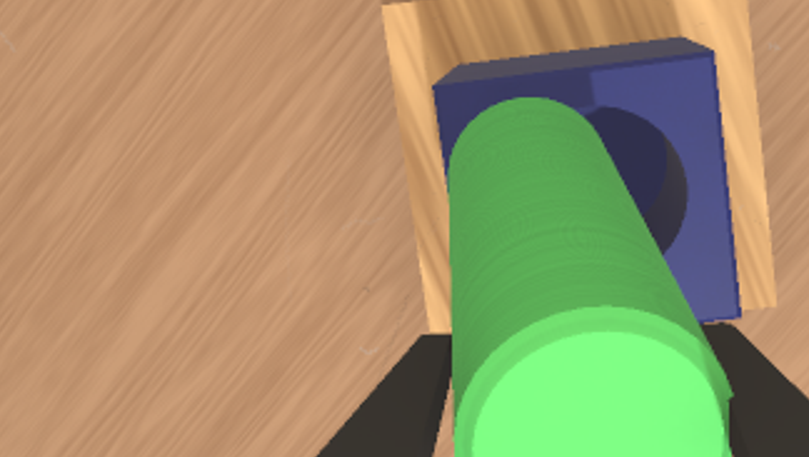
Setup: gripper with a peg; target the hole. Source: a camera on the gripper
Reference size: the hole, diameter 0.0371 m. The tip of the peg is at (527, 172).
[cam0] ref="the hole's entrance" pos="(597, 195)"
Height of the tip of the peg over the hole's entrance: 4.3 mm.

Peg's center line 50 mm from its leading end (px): (553, 270)
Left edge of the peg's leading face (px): (458, 174)
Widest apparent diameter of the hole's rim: 180 px
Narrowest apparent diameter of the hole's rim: 175 px
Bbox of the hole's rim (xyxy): [507, 106, 687, 282]
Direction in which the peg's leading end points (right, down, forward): [-0.10, -0.27, 0.96]
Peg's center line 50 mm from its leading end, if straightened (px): (518, 230)
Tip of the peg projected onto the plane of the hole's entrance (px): (528, 168)

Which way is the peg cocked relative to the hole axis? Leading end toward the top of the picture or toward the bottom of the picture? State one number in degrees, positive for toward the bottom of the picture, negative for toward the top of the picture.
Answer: -7

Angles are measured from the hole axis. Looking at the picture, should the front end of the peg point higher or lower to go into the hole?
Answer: lower

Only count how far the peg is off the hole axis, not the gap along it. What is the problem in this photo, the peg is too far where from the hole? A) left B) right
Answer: A

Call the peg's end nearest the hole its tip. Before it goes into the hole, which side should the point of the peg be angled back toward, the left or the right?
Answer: It should be angled back toward the right.

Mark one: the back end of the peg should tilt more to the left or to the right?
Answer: left

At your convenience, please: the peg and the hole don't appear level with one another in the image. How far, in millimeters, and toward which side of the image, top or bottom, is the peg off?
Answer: Toward the top, 5.7 mm
